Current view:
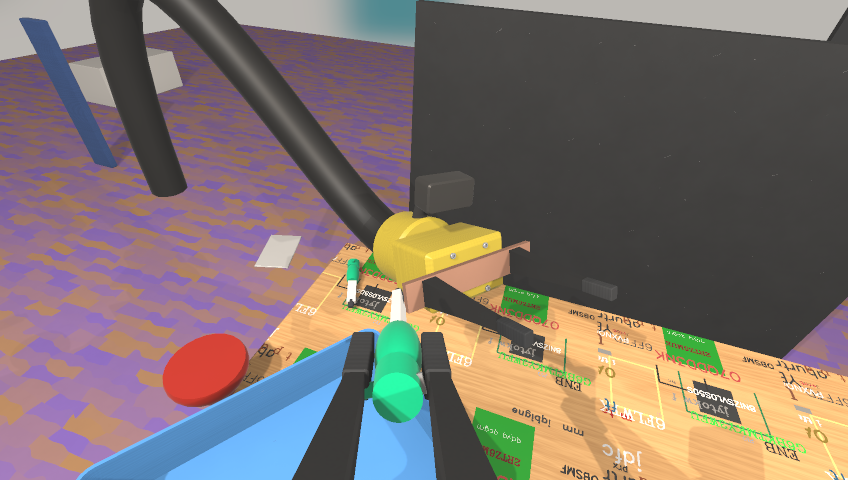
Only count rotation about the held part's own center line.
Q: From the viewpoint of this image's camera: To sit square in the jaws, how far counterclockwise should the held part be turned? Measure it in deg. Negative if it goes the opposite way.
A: -15
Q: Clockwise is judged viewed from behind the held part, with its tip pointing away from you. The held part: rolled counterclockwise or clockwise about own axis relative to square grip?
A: counterclockwise
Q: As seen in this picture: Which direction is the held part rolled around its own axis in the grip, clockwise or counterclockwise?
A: counterclockwise
